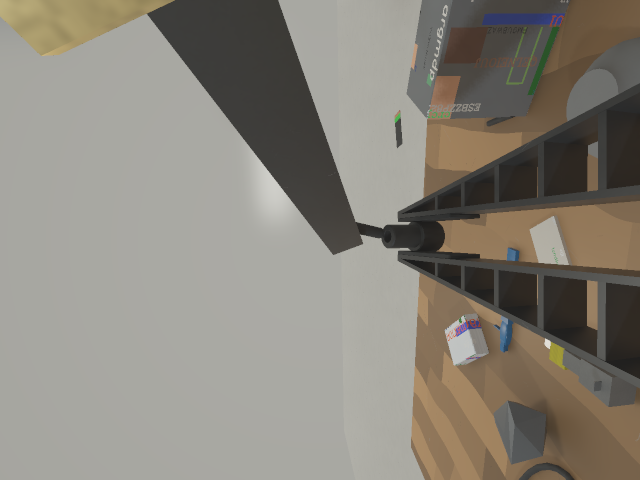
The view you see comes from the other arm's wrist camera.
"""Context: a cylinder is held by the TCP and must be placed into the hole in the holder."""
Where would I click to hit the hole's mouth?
(387, 236)
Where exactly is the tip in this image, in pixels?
(380, 233)
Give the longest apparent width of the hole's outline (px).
12
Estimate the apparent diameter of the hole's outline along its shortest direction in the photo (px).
7
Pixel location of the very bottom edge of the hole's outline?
(387, 242)
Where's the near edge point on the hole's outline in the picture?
(391, 236)
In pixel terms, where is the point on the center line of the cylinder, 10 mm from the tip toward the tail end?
(360, 228)
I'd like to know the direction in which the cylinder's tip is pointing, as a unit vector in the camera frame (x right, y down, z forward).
[0.87, 0.17, 0.46]
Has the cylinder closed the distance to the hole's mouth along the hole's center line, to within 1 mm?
yes
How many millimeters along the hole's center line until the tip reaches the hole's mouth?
0.7 mm
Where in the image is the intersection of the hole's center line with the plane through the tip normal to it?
(386, 236)
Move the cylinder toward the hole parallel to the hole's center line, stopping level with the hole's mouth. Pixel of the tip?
(382, 233)
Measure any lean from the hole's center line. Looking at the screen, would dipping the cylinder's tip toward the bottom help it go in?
No
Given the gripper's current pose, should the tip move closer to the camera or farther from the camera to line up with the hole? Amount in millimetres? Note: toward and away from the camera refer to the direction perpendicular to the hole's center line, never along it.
3.6 mm closer
